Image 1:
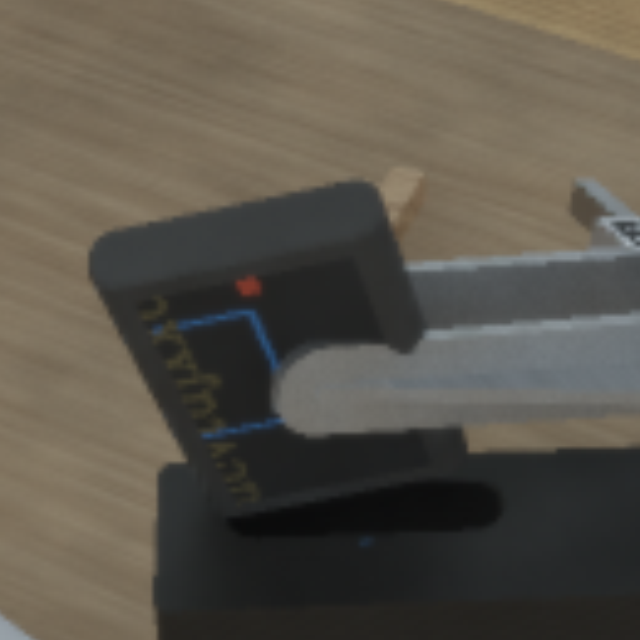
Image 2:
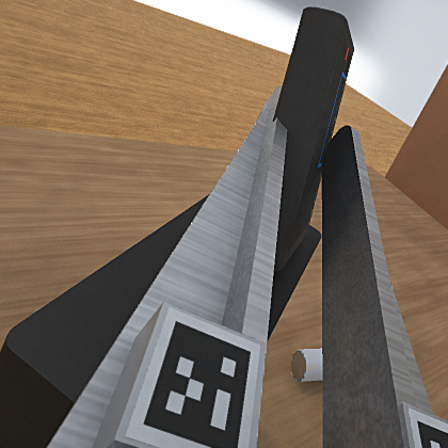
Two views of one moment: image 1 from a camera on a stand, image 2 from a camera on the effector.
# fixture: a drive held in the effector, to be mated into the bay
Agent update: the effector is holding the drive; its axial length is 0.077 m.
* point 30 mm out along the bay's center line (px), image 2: x=291, y=185
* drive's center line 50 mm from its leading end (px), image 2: x=313, y=103
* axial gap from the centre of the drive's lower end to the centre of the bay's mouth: 6.8 mm
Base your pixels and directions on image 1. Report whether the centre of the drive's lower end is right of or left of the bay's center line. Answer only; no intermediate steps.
left
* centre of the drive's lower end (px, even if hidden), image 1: x=337, y=470
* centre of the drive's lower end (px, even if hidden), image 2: x=276, y=244
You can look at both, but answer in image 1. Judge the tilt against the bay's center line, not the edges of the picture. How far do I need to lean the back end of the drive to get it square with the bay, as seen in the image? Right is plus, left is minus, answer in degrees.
12°
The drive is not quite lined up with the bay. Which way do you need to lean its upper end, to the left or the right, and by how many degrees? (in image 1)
To the right, 12°
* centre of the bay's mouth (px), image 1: x=364, y=506
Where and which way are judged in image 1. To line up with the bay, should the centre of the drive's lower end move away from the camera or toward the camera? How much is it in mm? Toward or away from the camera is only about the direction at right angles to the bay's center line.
toward, 4.1 mm
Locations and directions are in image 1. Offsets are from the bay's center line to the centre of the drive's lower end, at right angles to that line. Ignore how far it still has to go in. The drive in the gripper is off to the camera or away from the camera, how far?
Away from the camera, 4.1 mm.
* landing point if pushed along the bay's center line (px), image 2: x=268, y=260
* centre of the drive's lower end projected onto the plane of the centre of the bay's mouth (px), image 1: x=339, y=495
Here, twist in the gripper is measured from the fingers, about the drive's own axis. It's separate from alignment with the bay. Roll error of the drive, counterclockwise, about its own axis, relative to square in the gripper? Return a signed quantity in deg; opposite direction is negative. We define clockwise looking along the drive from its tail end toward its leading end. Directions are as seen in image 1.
-26
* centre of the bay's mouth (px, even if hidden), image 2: x=252, y=260
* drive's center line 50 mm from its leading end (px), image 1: x=273, y=322
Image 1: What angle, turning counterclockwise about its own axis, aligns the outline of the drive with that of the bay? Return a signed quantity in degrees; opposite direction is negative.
-1
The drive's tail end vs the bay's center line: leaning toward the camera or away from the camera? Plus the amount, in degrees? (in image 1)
toward, 14 degrees
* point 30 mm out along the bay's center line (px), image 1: x=359, y=393
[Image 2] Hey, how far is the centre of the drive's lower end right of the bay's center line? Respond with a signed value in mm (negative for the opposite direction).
4.6
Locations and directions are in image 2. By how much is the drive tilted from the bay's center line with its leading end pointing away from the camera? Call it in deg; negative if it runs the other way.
-14
